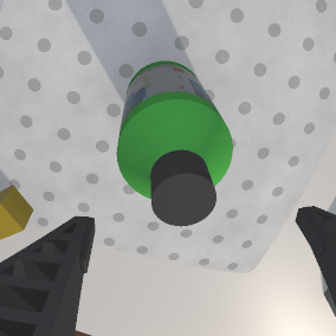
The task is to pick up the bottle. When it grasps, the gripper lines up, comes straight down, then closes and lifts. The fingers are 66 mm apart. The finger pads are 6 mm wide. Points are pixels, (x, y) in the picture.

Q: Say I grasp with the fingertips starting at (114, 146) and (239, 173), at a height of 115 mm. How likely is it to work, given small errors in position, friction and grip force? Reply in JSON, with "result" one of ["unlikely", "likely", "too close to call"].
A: {"result": "likely"}
